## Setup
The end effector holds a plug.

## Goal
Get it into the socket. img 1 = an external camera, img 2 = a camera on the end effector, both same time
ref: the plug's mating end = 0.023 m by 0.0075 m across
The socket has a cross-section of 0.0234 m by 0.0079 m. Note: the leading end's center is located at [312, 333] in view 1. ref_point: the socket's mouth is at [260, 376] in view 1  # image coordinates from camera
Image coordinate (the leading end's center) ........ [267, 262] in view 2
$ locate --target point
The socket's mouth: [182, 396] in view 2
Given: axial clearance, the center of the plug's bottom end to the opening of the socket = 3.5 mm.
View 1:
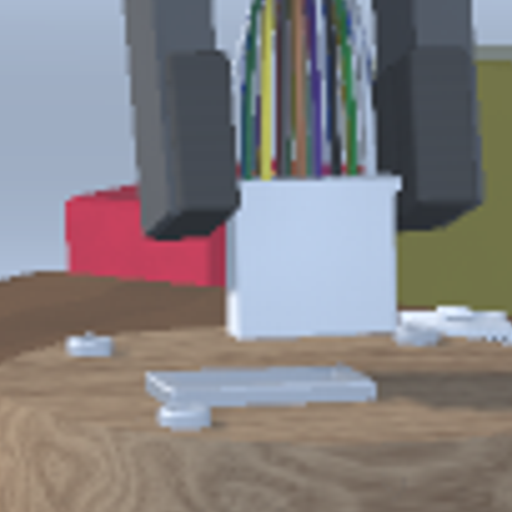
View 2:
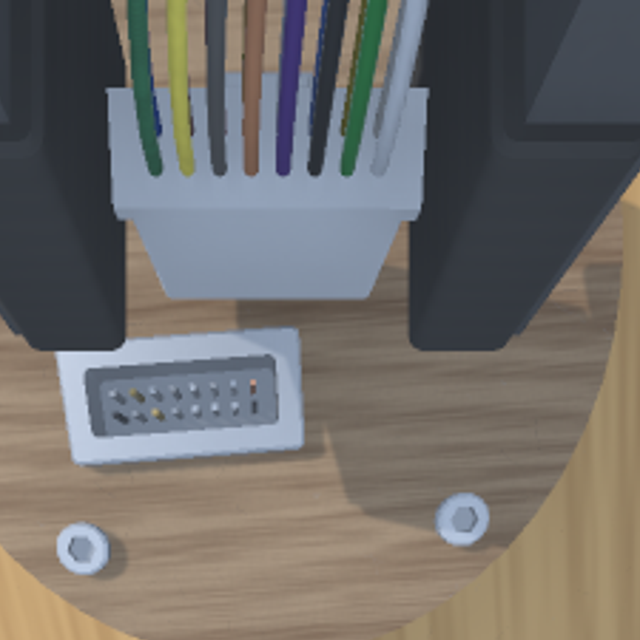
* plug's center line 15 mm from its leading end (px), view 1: [309, 225]
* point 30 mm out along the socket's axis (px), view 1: [260, 152]
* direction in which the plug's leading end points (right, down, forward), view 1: [0.01, 0.94, 0.33]
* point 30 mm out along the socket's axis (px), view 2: [139, 336]
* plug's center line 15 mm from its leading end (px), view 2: [267, 192]
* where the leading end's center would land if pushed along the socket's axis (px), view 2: [267, 272]
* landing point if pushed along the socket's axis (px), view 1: [312, 358]
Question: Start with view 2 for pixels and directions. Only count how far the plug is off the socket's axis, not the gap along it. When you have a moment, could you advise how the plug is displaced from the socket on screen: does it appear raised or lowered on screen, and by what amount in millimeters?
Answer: Raised, 13 mm
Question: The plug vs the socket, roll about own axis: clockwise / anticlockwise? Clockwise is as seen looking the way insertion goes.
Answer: clockwise
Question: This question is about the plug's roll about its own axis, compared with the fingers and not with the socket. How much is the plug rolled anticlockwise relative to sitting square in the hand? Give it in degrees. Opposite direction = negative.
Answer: 0
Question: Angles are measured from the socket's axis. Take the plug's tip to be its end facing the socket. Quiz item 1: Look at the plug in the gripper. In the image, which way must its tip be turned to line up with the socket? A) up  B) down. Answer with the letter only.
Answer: A
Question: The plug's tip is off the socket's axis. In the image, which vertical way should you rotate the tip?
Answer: Up
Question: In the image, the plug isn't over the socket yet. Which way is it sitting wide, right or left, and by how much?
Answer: Right, 10 mm
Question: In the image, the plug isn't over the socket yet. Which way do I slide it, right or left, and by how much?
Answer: Left, 10 mm
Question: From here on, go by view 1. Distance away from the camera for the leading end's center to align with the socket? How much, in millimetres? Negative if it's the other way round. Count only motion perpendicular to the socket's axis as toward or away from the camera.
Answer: -15
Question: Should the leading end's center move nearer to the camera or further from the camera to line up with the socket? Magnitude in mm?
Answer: 15 mm nearer
